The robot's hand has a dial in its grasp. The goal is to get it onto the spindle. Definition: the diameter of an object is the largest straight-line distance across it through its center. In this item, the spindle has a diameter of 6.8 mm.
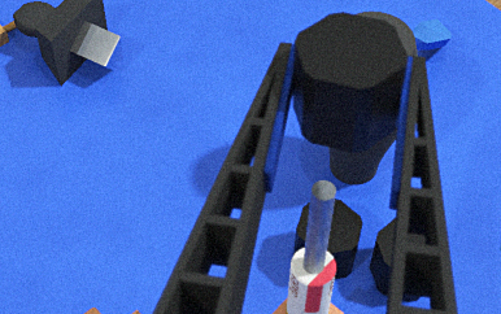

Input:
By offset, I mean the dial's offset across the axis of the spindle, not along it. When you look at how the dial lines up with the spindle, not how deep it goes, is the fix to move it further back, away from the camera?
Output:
No
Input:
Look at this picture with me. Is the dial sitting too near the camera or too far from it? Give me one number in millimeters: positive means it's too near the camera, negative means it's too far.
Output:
-6.3 mm
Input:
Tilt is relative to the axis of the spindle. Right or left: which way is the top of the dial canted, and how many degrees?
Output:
Left, 2 degrees
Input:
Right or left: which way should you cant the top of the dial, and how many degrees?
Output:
Right, 2 degrees
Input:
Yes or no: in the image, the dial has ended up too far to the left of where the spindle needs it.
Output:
No
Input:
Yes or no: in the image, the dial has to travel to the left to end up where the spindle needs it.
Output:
Yes
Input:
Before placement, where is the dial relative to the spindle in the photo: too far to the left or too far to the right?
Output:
It's too far to the right.
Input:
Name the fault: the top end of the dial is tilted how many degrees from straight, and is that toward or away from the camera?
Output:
3 degrees away from the camera
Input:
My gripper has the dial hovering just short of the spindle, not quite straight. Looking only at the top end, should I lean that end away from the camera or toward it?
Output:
Toward the camera.
